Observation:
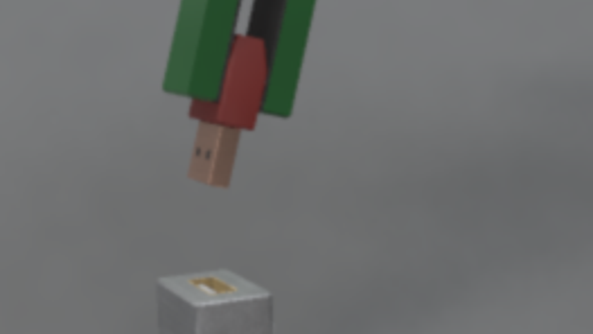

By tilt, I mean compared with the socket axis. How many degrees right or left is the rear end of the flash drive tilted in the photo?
15° right.
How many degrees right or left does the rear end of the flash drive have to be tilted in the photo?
15° left.
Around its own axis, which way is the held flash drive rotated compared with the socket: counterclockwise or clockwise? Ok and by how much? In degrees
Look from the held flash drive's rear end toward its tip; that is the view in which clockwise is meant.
Counterclockwise, 1°
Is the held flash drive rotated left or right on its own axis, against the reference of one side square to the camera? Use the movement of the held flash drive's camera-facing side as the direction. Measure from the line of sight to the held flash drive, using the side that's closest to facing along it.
Right
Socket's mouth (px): (212, 285)
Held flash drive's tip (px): (207, 183)
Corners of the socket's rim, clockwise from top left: (188, 280), (212, 277), (236, 290), (211, 294)
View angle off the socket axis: 76°
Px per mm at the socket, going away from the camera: 1.2
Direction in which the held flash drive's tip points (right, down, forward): [-0.21, 0.98, 0.00]
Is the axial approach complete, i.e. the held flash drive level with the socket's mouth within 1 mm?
No
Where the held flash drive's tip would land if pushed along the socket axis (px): (212, 285)
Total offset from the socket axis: 0.1 mm
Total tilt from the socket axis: 16°
